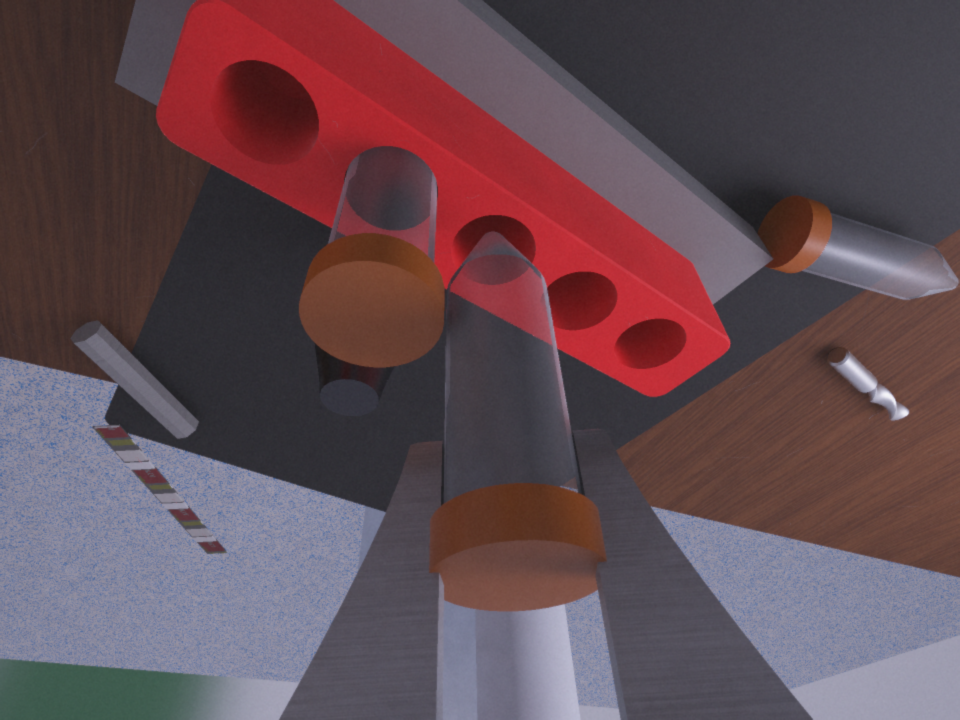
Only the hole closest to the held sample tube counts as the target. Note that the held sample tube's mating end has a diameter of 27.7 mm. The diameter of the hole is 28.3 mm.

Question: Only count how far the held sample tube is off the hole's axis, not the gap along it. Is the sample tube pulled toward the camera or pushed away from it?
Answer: pulled

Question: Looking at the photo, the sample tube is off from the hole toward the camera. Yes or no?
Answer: Yes
